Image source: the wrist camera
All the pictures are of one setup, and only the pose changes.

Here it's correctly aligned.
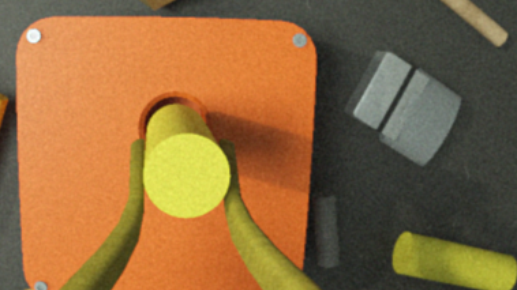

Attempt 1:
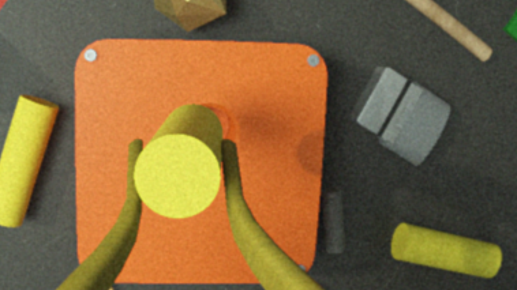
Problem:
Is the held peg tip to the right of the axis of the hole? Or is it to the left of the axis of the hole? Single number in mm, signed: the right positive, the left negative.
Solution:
-8.7
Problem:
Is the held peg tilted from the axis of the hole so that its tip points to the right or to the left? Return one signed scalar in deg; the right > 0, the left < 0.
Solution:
+7
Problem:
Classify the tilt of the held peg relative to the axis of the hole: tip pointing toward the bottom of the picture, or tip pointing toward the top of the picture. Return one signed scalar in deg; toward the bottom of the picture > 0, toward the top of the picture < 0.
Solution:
0
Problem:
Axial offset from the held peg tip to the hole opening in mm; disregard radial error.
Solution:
Unclear from nearly end-on: about 32 to 55 mm. A side view would settle it.

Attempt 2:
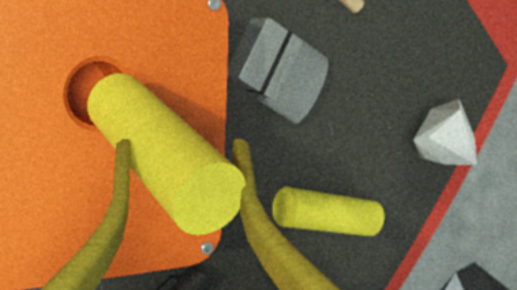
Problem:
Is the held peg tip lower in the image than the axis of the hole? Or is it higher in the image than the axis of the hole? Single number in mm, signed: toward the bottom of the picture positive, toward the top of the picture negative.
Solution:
+1.0
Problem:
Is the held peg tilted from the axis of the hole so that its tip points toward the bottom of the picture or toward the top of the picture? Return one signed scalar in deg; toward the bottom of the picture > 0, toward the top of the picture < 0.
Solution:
-15
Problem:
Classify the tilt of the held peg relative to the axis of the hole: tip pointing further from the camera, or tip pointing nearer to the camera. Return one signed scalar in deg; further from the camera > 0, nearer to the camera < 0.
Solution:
-6
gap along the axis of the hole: 10.8 mm
